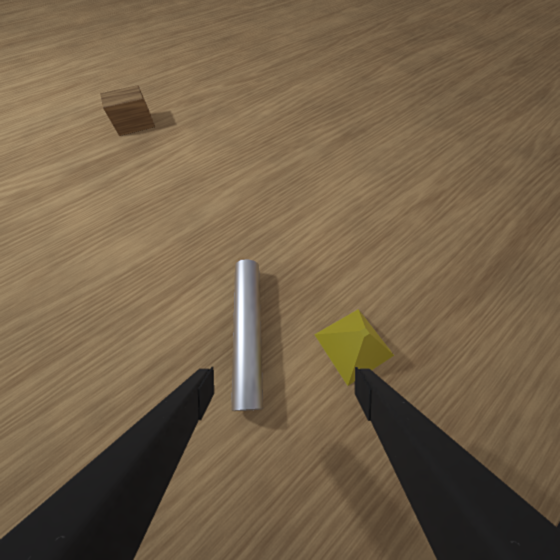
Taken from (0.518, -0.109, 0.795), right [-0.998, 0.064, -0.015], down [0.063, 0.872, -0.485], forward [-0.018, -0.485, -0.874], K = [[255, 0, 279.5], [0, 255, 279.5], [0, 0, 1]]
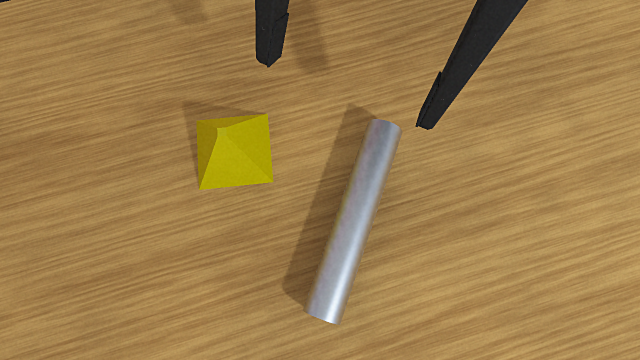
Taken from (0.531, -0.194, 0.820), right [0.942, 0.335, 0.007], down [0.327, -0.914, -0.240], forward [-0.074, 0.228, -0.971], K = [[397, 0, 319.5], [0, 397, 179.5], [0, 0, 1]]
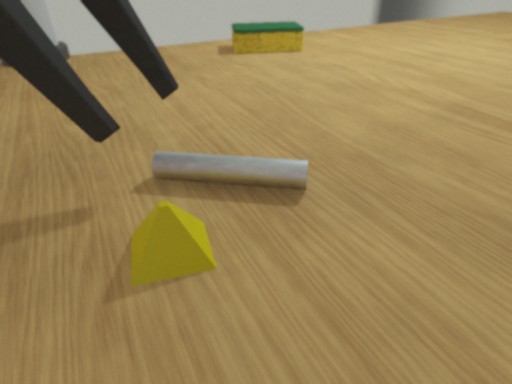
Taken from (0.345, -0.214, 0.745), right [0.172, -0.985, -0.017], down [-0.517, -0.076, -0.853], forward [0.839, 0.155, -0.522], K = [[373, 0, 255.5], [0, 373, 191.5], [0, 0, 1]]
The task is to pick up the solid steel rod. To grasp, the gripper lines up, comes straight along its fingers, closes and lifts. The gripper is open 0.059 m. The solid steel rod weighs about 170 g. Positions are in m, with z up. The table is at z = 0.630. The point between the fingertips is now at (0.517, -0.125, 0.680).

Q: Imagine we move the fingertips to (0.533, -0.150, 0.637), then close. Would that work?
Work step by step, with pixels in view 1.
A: Open fingertips: (208, 348) and (303, 348)
Their height above the table: 0.007 m
Way in: clear.
The fingers overlap it by 0.017 m from their tips.
Width at the pads: 0.018 m
Once gripped, the pads press on it about 5° from head-on.
Weight: about 170 g
Center of mass: (247, 328)
The pads can hold that.
Answer: Yes

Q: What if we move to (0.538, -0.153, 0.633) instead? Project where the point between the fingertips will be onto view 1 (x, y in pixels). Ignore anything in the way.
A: (248, 345)

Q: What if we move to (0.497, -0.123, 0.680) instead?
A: (331, 381)

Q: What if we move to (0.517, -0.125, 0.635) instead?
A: (284, 391)
